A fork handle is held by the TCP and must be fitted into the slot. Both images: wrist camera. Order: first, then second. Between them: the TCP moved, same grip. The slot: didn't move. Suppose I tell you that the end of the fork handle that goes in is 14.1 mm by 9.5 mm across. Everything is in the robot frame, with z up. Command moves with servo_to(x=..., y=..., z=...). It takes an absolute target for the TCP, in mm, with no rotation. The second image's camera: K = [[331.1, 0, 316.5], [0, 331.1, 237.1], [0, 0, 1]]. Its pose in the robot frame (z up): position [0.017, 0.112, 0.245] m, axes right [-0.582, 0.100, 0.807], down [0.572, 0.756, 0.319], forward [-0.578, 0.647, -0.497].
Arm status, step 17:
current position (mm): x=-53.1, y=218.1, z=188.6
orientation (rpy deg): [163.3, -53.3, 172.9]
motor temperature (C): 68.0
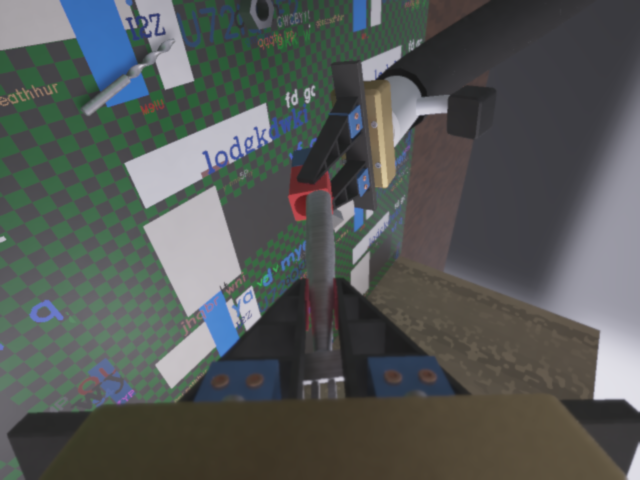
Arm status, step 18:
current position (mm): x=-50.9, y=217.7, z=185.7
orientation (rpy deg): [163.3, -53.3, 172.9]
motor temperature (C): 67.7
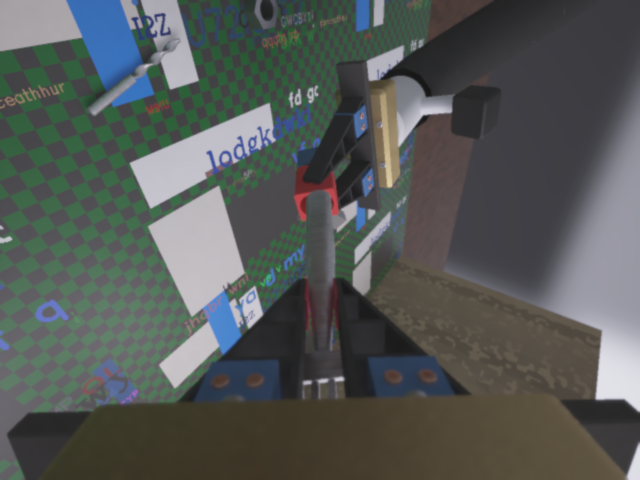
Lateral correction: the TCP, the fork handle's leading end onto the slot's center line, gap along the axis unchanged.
servo_to(x=-49.5, y=233.9, z=183.8)
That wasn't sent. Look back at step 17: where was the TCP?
x=-53.1, y=218.1, z=188.6
